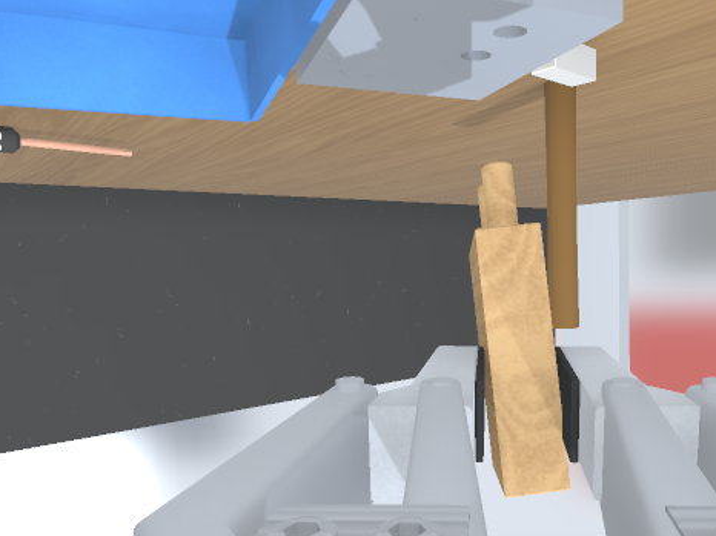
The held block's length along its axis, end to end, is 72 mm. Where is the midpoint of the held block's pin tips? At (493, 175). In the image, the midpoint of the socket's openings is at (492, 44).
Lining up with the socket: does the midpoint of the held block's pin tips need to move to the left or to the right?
right
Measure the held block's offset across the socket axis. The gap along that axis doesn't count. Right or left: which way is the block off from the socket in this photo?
It's off to the left.
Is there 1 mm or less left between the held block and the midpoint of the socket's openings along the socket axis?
no
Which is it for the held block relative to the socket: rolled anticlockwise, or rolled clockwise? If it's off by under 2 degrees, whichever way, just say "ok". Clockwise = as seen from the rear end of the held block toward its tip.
anticlockwise
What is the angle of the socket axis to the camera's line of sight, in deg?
72.0 degrees
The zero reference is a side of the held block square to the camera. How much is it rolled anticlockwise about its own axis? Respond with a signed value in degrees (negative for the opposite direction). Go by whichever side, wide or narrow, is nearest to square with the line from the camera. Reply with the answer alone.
-6.0
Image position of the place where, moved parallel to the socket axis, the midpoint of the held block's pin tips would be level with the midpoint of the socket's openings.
(489, 43)
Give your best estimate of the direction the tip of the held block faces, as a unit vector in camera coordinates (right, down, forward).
[-0.11, -0.99, 0.02]
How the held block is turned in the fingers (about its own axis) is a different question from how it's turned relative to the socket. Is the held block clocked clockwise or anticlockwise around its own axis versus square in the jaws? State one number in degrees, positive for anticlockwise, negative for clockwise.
-4.1
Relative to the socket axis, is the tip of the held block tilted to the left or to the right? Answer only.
left
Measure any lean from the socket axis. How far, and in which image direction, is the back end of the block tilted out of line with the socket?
4.9° to the right
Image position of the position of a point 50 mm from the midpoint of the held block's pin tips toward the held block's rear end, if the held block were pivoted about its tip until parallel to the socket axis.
(498, 381)
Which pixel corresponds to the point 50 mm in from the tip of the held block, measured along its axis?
(516, 383)
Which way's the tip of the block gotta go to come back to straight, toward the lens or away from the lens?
Toward
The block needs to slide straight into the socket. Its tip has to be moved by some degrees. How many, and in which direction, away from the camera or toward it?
7.5 degrees, toward the camera.
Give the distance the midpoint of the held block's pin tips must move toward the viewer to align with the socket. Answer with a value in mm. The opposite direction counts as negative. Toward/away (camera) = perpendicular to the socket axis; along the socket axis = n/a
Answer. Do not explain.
-1
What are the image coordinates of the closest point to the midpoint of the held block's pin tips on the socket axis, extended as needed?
(495, 175)
